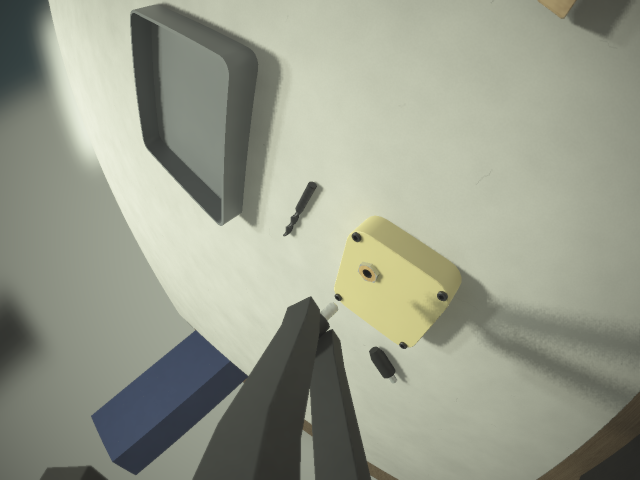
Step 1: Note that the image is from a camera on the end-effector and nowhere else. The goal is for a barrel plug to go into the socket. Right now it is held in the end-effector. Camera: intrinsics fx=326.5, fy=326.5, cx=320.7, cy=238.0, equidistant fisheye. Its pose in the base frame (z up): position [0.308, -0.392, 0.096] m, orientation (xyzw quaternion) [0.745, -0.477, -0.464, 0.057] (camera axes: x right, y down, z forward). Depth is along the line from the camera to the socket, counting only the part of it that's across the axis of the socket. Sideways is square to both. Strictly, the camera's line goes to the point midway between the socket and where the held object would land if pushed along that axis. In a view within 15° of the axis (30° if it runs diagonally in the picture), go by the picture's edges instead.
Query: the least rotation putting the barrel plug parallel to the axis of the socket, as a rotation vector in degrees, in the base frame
[1, 1, 0]
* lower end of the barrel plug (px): (335, 305)
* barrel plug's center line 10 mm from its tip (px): (321, 318)
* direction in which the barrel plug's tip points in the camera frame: [0.66, -0.52, 0.54]
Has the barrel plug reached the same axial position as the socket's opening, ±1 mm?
no
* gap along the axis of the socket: 27.1 mm
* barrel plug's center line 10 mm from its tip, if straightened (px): (322, 318)
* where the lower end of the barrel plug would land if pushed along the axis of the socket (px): (366, 273)
